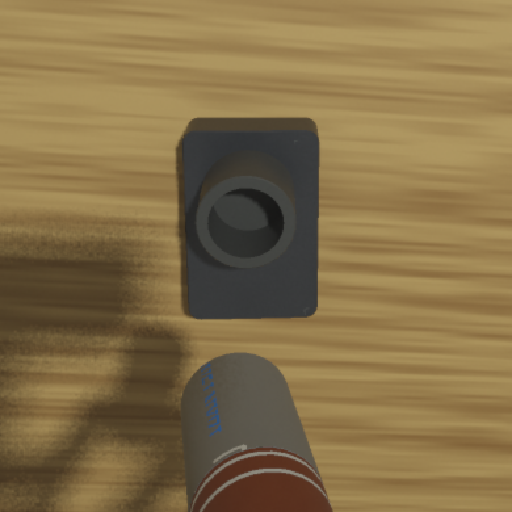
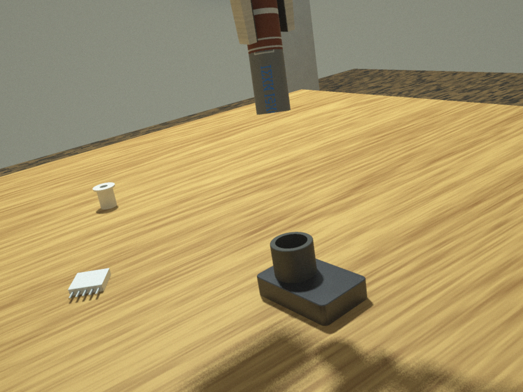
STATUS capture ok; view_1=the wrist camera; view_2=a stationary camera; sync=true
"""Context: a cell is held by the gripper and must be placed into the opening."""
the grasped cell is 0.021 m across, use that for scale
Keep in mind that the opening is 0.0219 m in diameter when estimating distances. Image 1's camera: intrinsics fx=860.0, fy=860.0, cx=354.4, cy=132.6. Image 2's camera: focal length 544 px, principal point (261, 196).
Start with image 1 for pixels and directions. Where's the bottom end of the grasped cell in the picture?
(235, 403)
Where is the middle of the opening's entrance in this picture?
(246, 223)
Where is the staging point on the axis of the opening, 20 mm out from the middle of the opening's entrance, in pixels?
(243, 253)
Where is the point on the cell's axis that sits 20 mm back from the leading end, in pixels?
(246, 456)
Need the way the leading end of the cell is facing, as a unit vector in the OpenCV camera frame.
[-0.23, -0.15, 0.96]
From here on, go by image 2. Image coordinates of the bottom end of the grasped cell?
(273, 112)
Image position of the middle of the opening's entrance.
(291, 241)
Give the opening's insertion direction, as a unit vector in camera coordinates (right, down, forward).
[0.15, 0.93, 0.35]
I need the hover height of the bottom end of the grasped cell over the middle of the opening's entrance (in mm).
87
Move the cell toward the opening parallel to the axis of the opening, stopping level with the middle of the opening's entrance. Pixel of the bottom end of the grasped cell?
(292, 240)
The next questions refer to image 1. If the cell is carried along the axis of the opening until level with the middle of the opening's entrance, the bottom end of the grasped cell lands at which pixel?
(248, 223)
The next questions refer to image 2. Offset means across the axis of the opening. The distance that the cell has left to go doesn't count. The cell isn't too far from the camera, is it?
Yes, it is.
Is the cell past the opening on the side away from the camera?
Yes
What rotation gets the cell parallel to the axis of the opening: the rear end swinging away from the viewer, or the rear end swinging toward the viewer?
toward
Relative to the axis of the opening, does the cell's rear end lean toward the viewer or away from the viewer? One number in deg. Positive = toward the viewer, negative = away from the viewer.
-12
